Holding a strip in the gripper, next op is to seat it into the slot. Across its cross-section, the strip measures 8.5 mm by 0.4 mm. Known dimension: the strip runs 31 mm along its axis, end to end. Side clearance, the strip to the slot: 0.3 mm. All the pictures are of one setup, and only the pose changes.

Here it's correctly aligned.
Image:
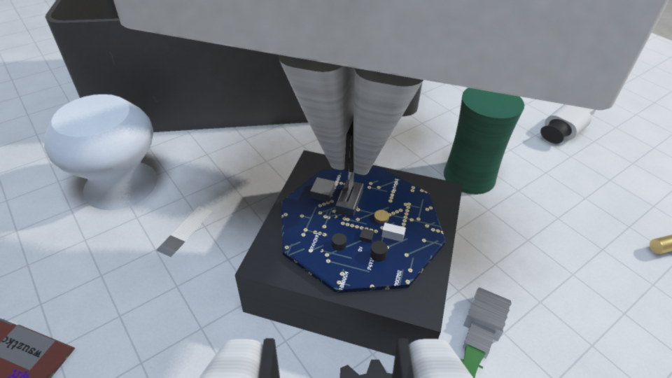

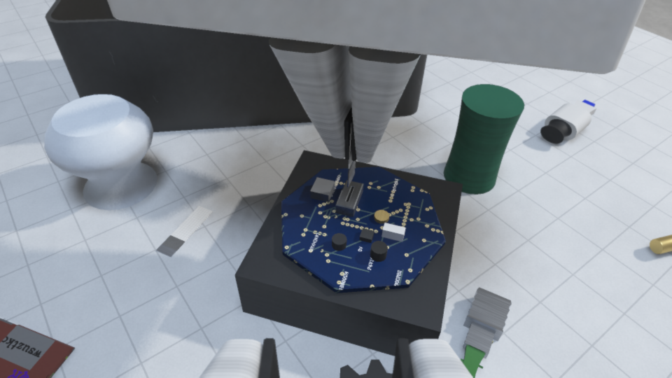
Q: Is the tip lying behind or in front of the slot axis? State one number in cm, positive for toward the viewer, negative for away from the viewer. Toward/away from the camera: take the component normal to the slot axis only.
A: 0.0
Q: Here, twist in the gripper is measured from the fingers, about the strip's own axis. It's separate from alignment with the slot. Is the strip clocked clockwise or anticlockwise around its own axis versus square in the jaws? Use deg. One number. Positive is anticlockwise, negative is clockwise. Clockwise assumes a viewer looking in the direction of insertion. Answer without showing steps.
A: -2
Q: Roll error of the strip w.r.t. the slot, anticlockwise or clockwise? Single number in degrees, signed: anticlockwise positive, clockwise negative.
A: -2
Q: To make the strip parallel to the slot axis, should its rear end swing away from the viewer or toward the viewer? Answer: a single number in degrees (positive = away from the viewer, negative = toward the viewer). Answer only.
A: 0
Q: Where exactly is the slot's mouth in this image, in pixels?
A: (350, 193)
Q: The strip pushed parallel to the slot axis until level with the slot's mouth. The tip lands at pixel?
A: (350, 193)

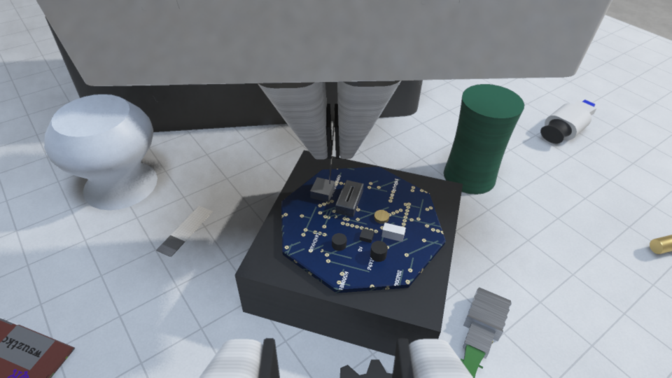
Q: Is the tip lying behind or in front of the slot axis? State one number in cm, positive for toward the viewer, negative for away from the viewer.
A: -0.8
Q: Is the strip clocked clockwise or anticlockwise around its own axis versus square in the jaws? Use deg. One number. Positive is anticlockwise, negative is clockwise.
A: 1
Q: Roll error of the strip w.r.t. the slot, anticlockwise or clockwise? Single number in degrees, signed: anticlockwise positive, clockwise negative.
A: 17
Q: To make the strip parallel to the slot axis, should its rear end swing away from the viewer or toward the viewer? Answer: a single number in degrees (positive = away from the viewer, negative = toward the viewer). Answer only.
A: -7
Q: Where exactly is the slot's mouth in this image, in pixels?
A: (350, 193)
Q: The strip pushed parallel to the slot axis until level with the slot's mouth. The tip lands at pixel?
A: (329, 180)

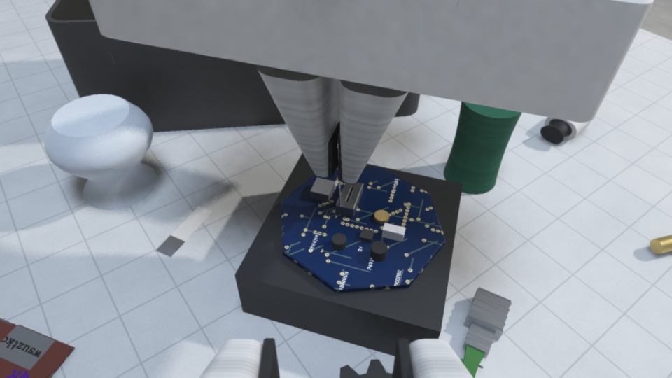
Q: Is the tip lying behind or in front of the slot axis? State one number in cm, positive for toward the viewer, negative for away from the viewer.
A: 0.4
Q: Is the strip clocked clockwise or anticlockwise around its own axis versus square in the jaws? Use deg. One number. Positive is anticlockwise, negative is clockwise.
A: 15
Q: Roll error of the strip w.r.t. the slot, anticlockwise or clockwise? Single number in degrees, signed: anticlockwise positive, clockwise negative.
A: 15
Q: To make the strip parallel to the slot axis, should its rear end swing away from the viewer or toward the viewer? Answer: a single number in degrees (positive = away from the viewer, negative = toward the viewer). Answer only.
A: -2
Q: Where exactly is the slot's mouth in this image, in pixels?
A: (350, 193)
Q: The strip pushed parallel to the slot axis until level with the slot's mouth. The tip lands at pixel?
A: (339, 200)
